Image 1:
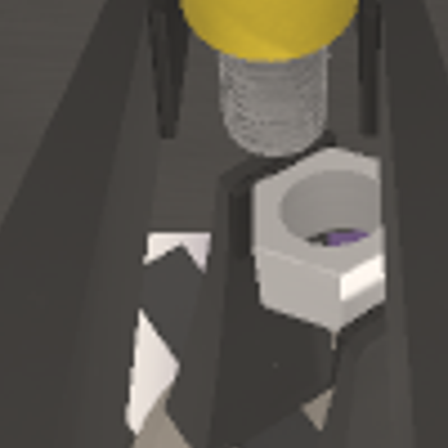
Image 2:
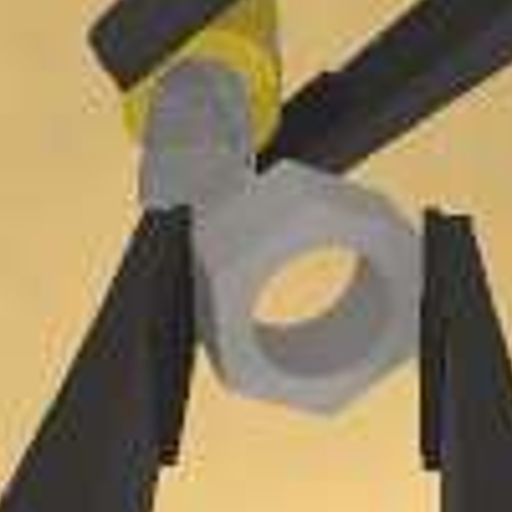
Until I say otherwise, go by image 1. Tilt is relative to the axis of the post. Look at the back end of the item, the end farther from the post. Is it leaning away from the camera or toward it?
Toward it
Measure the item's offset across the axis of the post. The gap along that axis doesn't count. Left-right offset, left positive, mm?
-6.6 mm
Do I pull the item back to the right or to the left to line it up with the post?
left
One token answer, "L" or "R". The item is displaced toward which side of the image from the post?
R
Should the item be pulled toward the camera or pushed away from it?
pushed
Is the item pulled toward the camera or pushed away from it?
pulled
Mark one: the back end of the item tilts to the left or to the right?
right
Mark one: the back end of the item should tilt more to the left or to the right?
left
